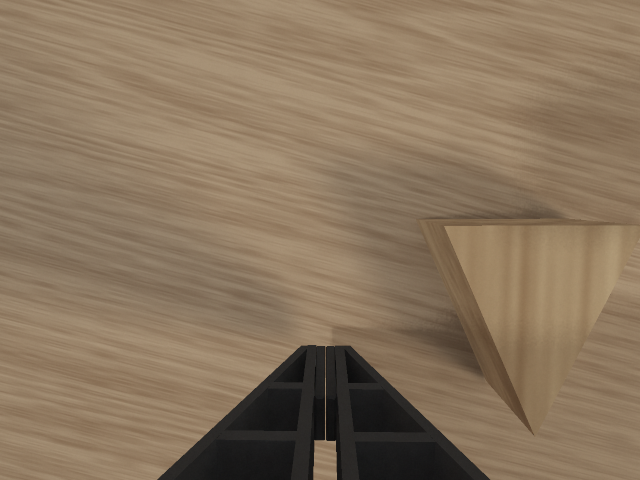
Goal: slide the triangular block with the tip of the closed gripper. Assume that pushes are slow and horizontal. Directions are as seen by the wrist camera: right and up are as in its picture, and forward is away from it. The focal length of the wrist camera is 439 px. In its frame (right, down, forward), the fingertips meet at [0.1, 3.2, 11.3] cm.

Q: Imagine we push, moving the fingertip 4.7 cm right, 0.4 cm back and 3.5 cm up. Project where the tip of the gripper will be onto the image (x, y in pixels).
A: [513, 227]

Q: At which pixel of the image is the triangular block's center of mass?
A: [512, 284]

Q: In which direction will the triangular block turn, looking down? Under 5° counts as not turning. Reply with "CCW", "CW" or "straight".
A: CW

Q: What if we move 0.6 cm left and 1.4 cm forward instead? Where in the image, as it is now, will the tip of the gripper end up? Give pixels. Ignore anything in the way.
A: [303, 350]

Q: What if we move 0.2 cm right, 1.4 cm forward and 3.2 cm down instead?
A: [331, 461]

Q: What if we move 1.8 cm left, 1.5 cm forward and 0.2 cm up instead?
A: [264, 342]
